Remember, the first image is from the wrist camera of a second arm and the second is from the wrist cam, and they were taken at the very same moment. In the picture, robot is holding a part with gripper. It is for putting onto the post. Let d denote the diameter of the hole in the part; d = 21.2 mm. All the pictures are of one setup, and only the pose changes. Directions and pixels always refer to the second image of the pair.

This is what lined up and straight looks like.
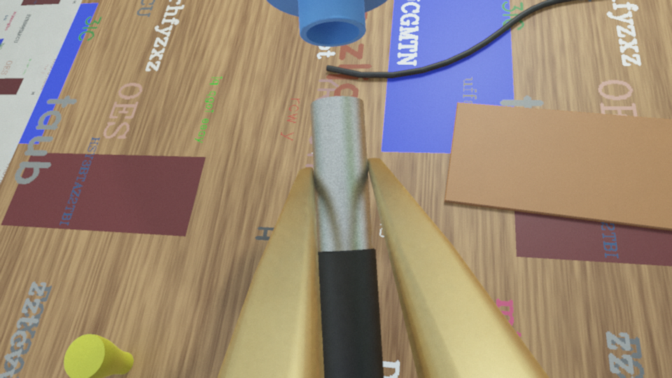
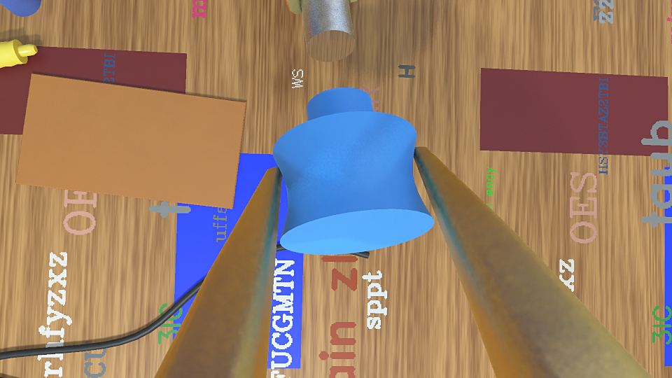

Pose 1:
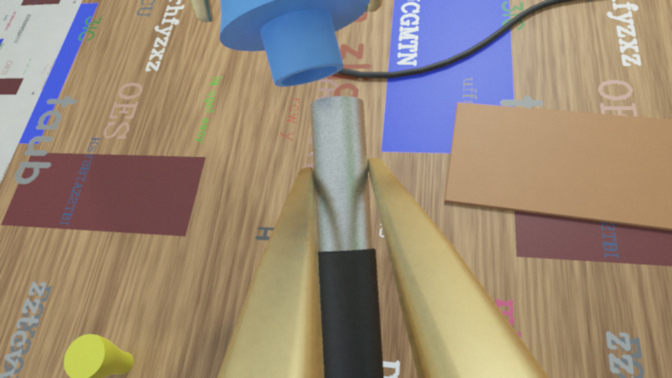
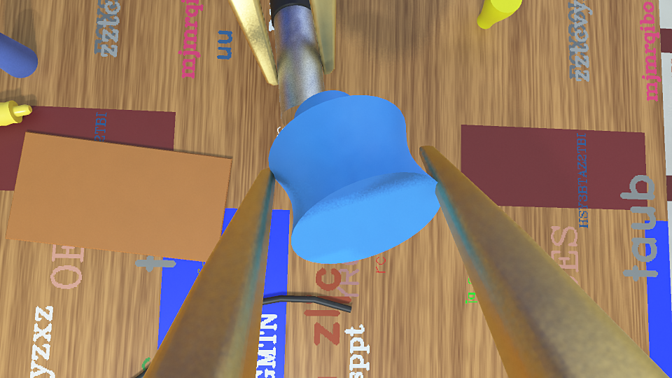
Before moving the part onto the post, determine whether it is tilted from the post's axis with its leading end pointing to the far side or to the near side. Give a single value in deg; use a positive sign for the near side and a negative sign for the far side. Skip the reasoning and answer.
-9
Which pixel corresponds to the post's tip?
[304, 118]
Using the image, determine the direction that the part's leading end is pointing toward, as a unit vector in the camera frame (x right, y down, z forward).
[-0.29, -0.79, 0.54]

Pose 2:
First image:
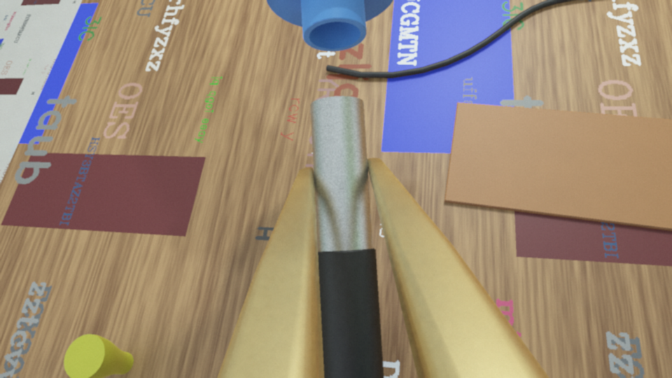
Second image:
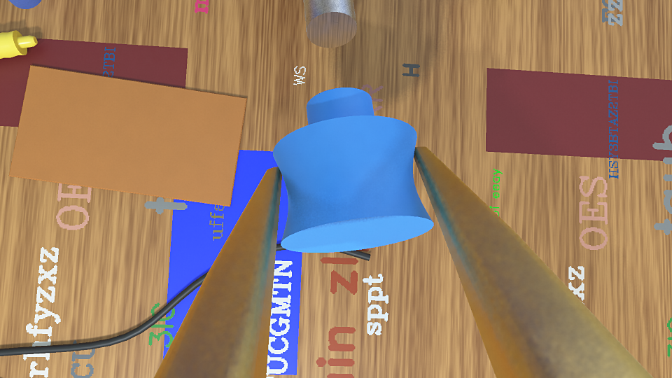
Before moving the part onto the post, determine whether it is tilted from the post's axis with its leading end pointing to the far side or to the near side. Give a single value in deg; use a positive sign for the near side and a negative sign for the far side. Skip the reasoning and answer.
6
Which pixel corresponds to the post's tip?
[331, 30]
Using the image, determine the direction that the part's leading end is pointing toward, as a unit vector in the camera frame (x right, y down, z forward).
[-0.12, -0.95, 0.30]
